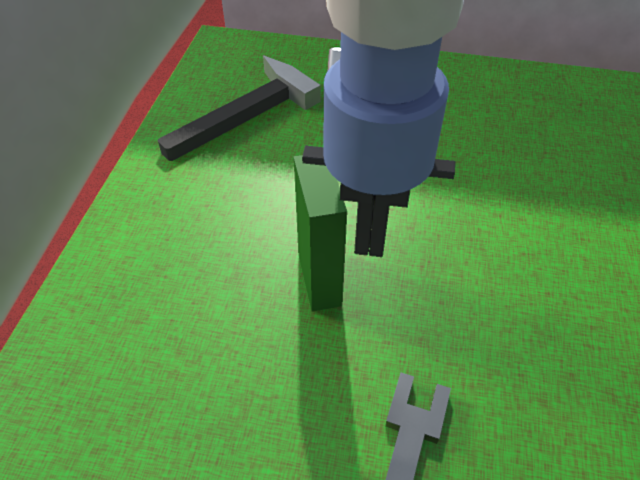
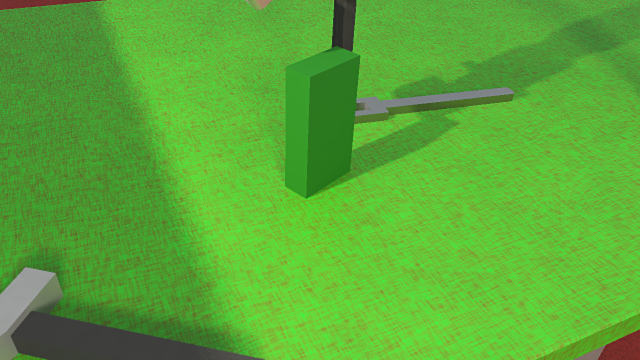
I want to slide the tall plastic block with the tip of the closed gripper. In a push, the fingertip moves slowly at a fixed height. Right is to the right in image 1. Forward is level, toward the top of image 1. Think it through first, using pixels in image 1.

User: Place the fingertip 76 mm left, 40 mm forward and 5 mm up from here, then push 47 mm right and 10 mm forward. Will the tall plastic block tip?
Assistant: Center of mass: (319, 235)
Path: (267, 205) to (329, 195)
The push is 108 mm up, and the edge of the base is 14 mm past the center of mass.
Tipping takes table friction over about 0.1, and most tables have more.
Answer: Yes
